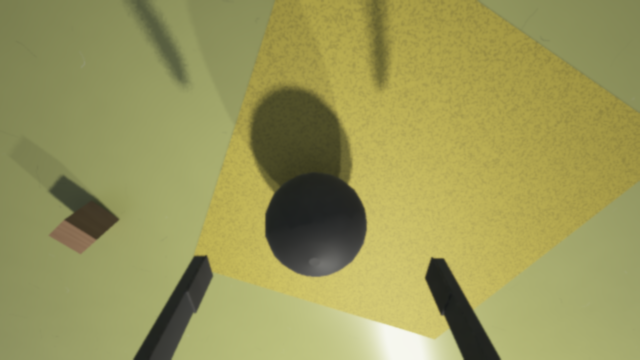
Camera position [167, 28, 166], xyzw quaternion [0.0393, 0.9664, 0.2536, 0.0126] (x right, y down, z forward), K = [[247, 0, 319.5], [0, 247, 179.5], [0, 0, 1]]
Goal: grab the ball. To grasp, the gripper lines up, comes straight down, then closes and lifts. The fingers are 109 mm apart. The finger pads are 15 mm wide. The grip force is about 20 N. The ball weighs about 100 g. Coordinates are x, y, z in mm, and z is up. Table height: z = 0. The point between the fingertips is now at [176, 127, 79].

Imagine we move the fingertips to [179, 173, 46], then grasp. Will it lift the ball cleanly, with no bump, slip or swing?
No.

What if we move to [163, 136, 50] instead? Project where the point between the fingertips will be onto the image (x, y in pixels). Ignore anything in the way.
[340, 238]

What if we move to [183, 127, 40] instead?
[307, 218]
